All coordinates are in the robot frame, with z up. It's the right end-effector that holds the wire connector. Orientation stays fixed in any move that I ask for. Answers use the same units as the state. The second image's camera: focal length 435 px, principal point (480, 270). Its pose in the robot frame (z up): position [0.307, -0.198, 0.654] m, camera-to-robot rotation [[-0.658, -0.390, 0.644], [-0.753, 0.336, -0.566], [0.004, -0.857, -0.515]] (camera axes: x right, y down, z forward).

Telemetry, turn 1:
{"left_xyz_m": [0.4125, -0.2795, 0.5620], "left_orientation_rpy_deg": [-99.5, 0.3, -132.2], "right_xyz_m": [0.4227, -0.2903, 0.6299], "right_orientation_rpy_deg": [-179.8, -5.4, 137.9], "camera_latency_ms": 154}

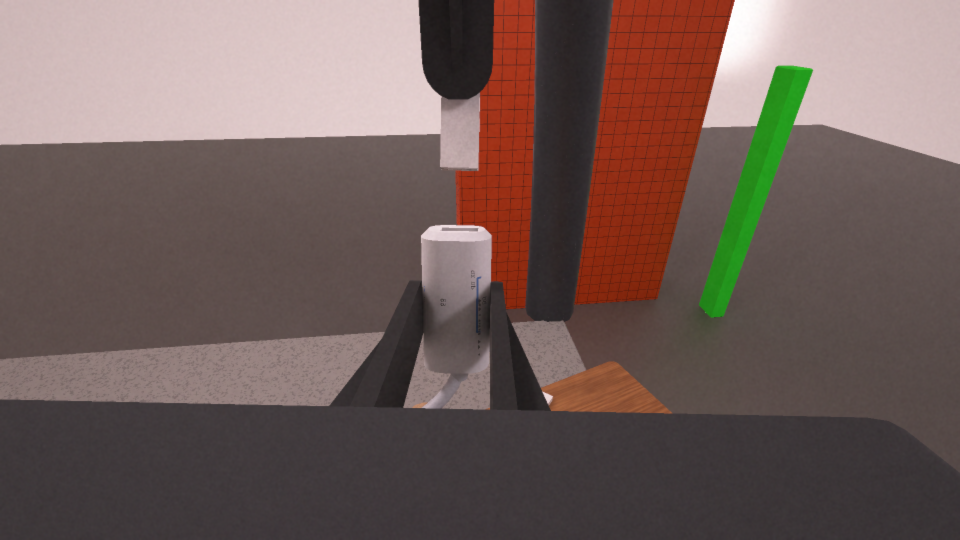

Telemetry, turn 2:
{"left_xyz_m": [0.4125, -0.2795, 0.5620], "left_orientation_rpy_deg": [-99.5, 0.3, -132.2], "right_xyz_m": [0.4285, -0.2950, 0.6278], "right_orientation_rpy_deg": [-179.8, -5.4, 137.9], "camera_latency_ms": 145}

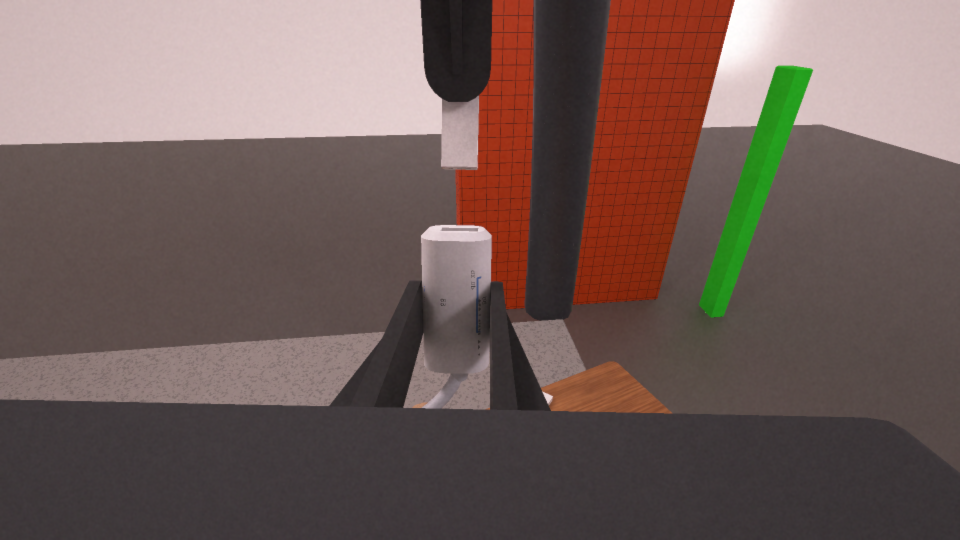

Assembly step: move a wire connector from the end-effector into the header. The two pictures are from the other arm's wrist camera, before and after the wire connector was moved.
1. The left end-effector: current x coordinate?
0.4125 m
